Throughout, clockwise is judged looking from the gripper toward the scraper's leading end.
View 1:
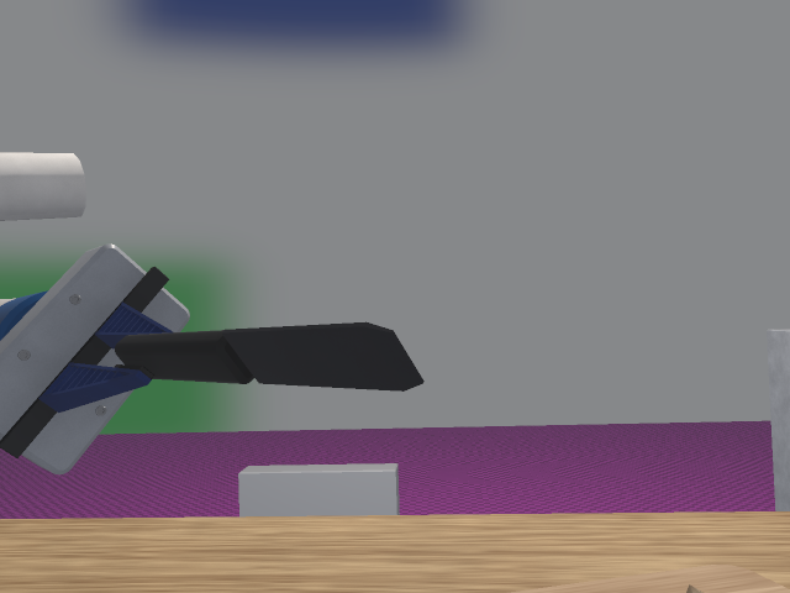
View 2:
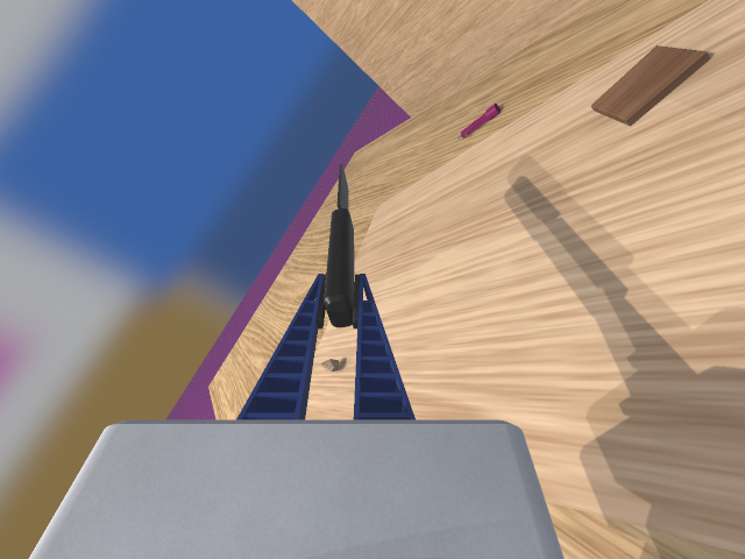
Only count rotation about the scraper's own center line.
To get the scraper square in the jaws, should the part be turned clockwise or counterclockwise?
clockwise

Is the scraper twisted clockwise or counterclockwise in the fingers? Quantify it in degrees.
counterclockwise, 11 degrees
